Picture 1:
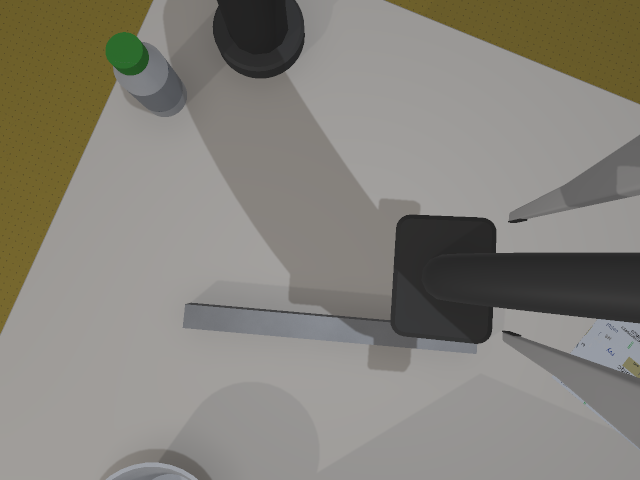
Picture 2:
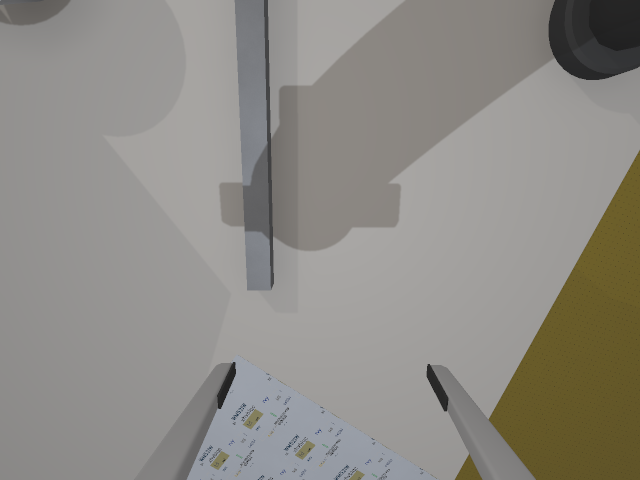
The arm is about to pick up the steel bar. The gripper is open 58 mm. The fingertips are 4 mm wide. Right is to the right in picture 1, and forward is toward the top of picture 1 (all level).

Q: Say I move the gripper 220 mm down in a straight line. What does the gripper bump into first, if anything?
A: The table
